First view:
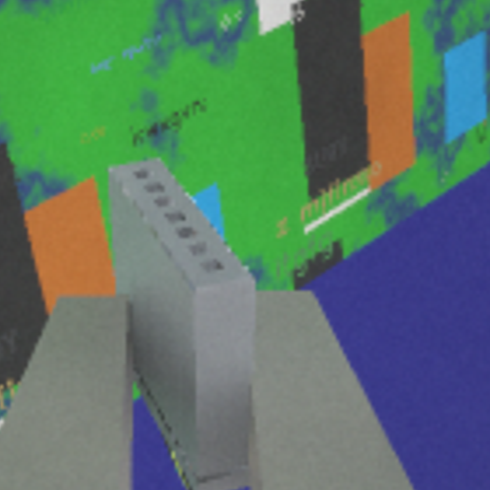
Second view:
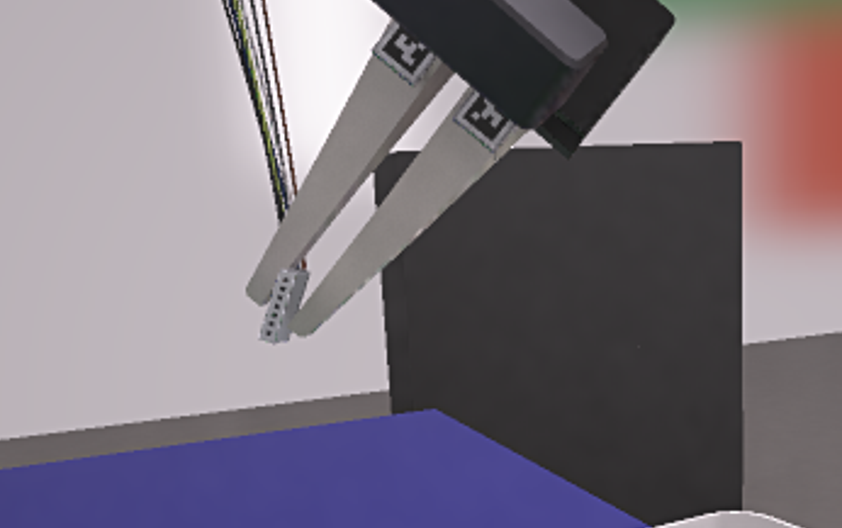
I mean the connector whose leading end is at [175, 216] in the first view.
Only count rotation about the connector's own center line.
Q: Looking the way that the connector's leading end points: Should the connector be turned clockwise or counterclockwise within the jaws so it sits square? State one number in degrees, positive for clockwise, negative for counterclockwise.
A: -20

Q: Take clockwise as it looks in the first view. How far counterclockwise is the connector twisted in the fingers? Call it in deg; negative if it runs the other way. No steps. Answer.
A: 20

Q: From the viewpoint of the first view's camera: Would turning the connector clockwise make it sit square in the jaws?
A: yes

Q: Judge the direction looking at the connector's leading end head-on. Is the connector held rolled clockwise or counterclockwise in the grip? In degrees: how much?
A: counterclockwise, 20°
